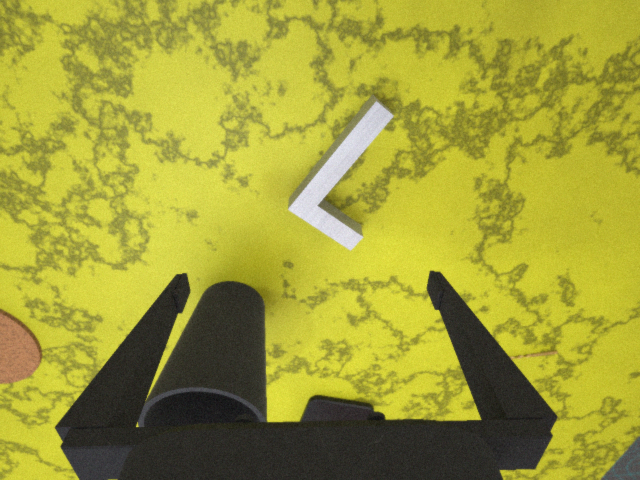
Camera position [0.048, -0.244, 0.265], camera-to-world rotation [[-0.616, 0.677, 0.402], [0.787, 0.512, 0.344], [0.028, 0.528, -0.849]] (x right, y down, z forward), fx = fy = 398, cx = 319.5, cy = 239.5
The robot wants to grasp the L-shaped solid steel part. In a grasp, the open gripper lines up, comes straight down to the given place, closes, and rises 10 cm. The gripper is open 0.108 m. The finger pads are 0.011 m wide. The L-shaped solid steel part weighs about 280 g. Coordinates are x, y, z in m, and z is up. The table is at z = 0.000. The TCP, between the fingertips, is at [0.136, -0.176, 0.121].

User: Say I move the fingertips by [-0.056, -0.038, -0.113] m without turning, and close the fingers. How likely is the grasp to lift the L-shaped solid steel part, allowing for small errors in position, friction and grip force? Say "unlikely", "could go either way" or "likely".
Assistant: unlikely

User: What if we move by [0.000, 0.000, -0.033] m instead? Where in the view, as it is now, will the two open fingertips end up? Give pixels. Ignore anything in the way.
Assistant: [205, 243] and [411, 241]

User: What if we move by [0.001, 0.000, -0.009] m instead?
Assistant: [193, 270] and [421, 268]

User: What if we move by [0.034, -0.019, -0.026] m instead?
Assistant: [138, 275] and [344, 273]

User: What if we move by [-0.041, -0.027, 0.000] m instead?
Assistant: [176, 180] and [454, 179]
